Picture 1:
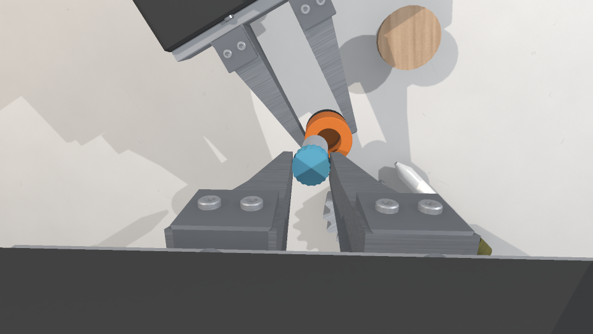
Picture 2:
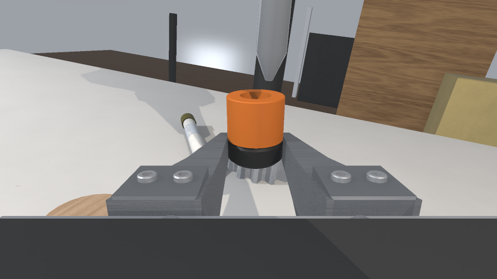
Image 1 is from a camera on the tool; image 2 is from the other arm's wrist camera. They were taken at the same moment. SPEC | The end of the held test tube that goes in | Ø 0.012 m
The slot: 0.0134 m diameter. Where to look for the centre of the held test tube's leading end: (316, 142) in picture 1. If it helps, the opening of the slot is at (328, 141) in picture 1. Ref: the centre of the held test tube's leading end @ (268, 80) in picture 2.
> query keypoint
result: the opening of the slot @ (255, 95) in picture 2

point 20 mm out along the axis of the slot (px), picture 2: (256, 45)
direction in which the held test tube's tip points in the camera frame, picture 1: [0.11, -0.31, 0.95]
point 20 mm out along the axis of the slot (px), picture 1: (330, 151)
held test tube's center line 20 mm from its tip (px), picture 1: (313, 152)
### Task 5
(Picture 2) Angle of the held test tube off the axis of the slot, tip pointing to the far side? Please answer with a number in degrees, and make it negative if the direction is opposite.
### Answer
1.5
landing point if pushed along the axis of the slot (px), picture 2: (268, 97)
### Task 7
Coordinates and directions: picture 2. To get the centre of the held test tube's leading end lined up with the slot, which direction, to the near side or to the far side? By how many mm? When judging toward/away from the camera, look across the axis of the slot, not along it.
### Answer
4 mm to the far side
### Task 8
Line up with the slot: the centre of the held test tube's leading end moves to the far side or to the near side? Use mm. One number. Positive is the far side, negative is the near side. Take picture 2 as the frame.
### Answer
4
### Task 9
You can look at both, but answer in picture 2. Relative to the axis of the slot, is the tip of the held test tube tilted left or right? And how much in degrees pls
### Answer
2.8 degrees left
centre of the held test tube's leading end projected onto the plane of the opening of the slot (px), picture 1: (316, 138)
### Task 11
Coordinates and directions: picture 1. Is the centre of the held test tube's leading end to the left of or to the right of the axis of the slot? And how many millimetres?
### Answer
6 mm left
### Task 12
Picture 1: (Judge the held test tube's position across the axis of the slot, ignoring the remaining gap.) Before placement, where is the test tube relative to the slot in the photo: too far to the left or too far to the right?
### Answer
It's too far to the left.
